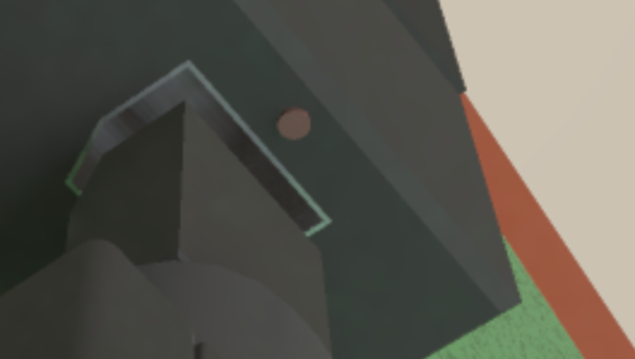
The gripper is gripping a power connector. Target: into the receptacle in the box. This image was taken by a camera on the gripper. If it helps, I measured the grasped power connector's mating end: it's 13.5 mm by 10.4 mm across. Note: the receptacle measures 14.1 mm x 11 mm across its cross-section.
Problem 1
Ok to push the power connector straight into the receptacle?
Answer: Yes. It's lined up and straight, so slide it straight in.
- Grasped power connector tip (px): (186, 218)
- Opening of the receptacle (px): (187, 189)
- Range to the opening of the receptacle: 9.1 cm

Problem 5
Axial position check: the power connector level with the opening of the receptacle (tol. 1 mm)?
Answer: No
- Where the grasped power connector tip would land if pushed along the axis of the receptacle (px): (187, 189)
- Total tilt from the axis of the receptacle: 0 deg
